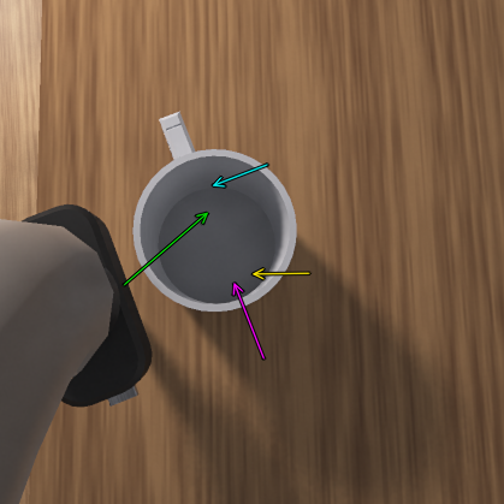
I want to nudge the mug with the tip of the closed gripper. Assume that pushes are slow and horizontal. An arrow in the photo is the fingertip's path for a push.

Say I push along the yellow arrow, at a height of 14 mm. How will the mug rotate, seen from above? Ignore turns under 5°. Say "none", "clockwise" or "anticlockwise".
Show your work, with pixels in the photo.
The push goes from (309, 273) to (253, 274).
In the photo, it goes mostly left.
The center of mass is at (212, 230). Projected to the push's height, it's at (213, 234).
The push's line passes below the center of mass.
Pushing left, below the center of mass, turns it clockwise.
Answer: clockwise
